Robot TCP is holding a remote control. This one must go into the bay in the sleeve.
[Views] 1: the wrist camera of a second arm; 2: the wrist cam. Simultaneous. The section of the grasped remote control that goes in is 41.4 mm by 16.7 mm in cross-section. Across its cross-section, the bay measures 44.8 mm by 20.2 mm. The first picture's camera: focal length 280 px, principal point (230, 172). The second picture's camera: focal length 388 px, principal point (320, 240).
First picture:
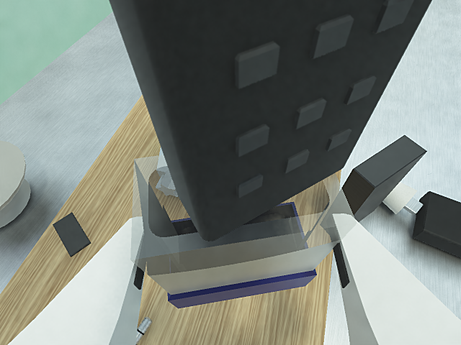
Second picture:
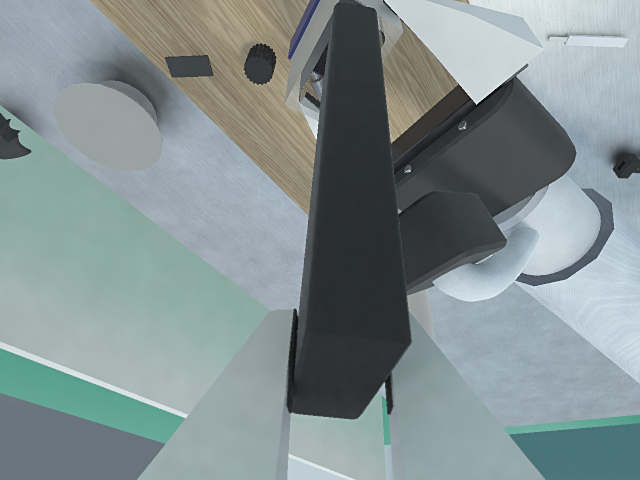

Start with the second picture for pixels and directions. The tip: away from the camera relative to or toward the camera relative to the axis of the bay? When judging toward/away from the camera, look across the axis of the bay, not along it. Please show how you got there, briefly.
The second picture: tip at (346, 58), bay at (339, 71)
The first picture: tip at (263, 178), bay at (236, 188)
Let g be the gap along the axis, d the offset away from the second picture's camera, and s the offset to the right in the second picture
s ≈ 3.3 mm
In the second picture it looks -4.5 mm out along the axis: 0.45 g + 0.89 d - 0.02 s = -4.5
In the first picture it looks 2.5 mm out along the axis: 0.49 g - 0.59 d - 0.64 s = 2.5
Solving: g = 2.1 mm, d = -6.1 mm
Answer: Toward
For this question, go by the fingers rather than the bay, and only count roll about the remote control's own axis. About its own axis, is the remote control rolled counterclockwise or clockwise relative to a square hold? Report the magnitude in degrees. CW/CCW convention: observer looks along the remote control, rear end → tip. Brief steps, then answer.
Across its tip, its midline runs from (328, 56) to (364, 61)
Square in the fingers, that would run from (328, 59) to (364, 58)
So it's rolled about 10° clockwise
Answer: Clockwise, 10°
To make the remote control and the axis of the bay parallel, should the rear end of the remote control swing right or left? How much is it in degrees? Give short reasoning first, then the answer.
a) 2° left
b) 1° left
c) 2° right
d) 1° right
Tip at (346, 58)
50 mm back along its center line: (345, 126)
If it were straight, that would be at (349, 129)
The difference has a component of 4.4 px left
At about 3.01 px/mm, that's 4.4 / 3.01 = 1.5 mm
Its rear end leans asin(1.5 / 50) = 2° that way, so its tip points right
Answer: c
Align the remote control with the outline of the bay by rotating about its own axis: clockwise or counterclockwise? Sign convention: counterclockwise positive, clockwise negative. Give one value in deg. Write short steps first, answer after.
Across its tip, its midline runs from (328, 56) to (364, 61)
Matched to the bay, that would run from (331, 49) to (361, 67)
So it's rolled about 21° counterclockwise
Answer: -21
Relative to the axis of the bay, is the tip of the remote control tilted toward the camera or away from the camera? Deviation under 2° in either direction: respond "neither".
neither
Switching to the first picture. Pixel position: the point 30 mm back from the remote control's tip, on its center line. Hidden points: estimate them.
(276, 78)
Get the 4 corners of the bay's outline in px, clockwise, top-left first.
(148, 168), (309, 146), (334, 210), (148, 240)
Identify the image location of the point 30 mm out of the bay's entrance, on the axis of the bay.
(236, 99)
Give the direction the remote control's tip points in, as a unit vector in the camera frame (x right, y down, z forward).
[0.02, 0.57, 0.82]
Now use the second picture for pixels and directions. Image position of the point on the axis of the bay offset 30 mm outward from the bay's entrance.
(339, 109)
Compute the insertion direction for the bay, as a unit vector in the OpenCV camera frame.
[0.02, -0.77, 0.64]
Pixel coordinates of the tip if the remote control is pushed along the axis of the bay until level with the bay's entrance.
(346, 56)
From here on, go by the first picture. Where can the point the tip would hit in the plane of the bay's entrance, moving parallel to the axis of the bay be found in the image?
(262, 182)
